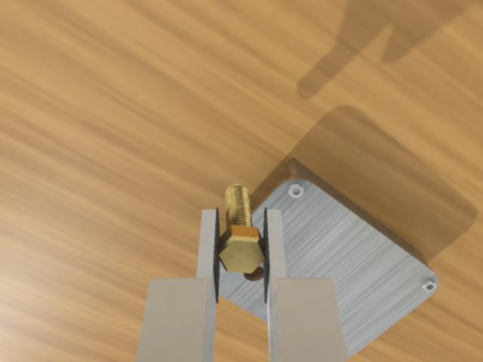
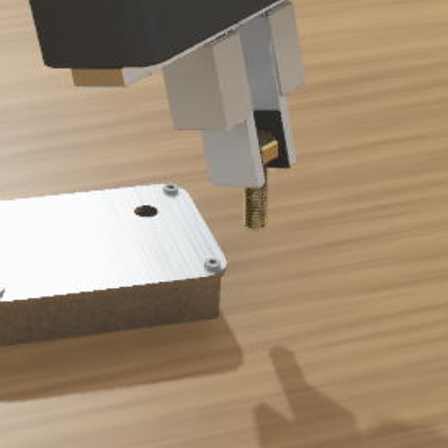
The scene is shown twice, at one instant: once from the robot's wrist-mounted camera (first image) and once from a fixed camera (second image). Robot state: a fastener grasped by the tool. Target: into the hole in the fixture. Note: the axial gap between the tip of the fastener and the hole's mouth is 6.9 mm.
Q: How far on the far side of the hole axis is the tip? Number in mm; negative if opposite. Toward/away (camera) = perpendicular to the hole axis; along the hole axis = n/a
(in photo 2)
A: -16.9
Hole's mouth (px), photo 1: (253, 273)
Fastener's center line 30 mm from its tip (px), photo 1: (241, 252)
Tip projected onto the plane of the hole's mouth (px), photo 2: (253, 242)
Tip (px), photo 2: (255, 224)
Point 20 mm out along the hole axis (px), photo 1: (255, 310)
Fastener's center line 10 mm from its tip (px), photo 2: (255, 198)
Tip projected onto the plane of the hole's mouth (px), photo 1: (237, 183)
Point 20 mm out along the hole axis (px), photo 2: (147, 159)
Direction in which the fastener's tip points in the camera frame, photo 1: [-0.05, -0.51, 0.86]
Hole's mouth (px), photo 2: (146, 211)
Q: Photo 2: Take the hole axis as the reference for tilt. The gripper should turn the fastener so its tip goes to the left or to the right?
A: So the tip goes to the left.
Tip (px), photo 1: (237, 193)
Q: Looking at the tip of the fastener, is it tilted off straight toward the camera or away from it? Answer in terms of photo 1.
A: Toward
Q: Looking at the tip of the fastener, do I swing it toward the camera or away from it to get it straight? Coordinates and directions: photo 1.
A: Away
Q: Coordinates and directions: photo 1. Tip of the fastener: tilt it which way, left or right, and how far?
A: 3° to the right
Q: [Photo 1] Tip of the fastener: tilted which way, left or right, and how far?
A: 3° to the left
